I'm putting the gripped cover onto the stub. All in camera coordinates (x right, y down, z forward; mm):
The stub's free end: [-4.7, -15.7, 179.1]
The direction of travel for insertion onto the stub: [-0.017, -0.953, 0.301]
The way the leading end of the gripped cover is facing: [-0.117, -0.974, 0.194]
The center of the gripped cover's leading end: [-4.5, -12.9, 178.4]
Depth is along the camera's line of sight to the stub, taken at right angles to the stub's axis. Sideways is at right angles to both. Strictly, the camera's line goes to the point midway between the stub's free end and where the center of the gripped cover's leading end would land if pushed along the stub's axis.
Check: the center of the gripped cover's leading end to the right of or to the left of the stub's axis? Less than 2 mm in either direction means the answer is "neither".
neither
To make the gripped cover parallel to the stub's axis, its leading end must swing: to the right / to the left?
right
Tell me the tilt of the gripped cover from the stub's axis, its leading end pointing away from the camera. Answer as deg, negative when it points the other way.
-6
